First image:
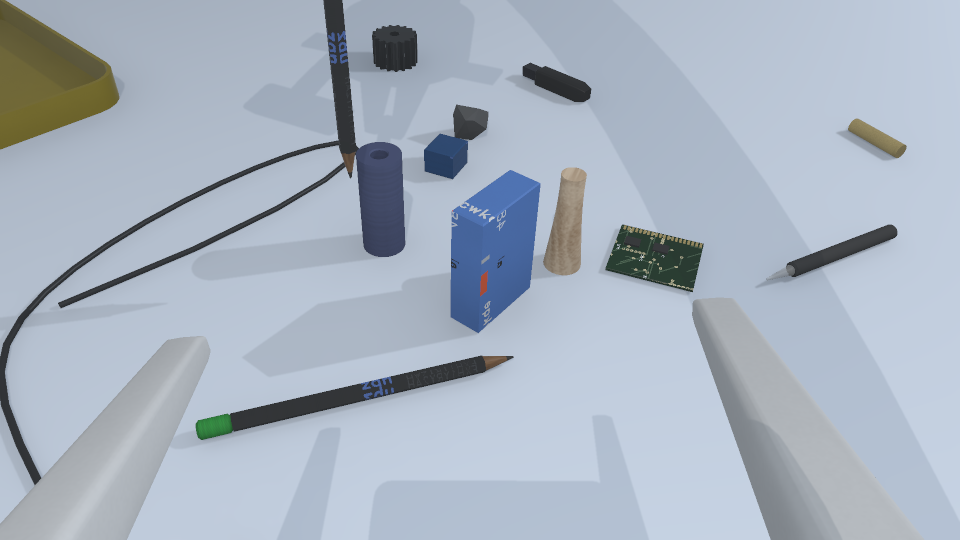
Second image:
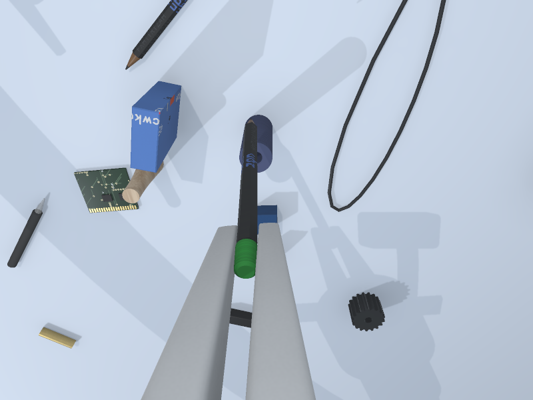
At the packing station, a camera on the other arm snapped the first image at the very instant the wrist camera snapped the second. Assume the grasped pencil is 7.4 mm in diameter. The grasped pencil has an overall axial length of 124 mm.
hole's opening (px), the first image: (378, 153)
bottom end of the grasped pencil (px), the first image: (350, 177)
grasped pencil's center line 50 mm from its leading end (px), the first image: (339, 63)
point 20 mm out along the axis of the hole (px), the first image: (376, 113)
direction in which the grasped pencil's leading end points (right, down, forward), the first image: [-0.02, 0.79, 0.61]
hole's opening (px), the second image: (255, 158)
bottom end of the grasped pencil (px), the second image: (251, 119)
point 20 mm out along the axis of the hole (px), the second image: (254, 172)
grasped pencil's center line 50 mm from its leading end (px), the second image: (249, 159)
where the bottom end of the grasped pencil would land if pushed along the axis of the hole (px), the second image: (251, 117)
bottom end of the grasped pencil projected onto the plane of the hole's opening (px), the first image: (351, 183)
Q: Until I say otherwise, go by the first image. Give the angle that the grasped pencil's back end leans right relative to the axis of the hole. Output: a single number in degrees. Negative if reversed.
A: -1
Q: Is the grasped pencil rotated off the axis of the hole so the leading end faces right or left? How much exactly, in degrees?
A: right, 1°
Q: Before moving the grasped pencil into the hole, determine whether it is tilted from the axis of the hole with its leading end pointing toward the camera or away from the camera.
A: toward
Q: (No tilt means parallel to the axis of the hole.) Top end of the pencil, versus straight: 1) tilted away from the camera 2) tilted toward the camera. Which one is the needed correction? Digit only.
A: 2
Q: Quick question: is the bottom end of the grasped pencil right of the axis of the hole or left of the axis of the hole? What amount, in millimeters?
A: left, 12.8 mm
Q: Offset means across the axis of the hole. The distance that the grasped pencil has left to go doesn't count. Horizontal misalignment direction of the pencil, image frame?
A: left
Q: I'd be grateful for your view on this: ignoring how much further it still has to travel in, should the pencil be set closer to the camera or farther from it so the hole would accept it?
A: farther
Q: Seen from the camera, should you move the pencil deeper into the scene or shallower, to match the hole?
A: Deeper
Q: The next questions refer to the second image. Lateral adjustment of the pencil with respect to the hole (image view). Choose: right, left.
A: Right
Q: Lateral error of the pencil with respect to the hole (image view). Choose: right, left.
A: Left
